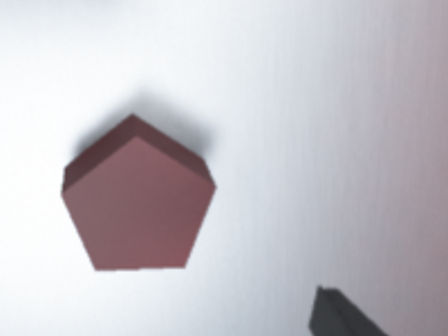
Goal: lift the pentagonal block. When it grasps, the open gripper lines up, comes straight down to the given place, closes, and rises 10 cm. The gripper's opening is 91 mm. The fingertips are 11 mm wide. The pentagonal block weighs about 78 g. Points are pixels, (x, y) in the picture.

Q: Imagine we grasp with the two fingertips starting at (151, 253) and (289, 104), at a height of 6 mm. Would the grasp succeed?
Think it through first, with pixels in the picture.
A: Way in: clear.
The fingers overlap it by 26 mm from their tips.
They only catch its edge, so the first finger pushes it aside.
Answer: No
